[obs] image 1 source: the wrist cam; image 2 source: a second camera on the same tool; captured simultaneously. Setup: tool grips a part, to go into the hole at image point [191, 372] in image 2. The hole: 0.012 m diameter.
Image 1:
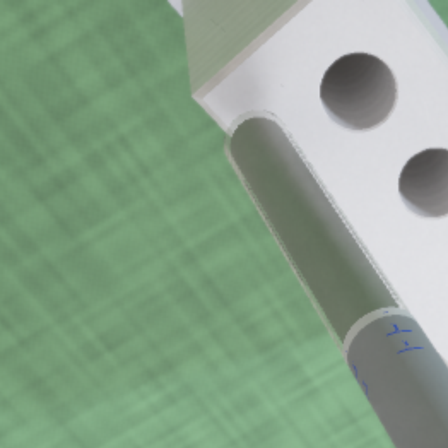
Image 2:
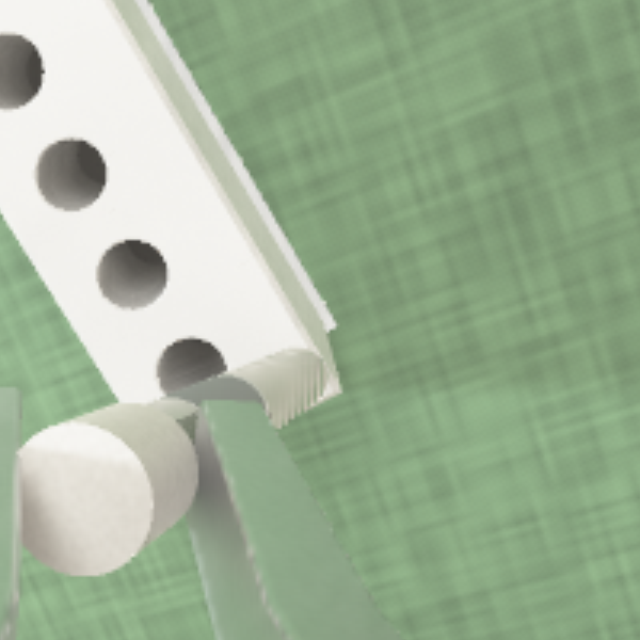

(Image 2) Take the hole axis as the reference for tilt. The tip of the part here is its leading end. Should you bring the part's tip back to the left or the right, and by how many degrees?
The left, 11°
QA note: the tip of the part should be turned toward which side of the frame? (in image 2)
Left
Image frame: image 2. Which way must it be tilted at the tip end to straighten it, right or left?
left
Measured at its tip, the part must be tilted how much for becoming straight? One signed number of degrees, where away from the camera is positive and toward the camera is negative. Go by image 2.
-10°
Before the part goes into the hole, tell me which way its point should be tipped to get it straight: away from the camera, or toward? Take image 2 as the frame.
Toward
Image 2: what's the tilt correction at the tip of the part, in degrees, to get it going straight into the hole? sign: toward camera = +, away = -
+10°
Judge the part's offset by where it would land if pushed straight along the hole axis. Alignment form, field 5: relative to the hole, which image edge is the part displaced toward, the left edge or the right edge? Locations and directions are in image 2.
Right edge
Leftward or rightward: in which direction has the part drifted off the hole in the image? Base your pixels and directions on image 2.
Rightward
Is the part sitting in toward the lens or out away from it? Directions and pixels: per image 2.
in
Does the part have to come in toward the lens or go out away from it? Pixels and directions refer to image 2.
out
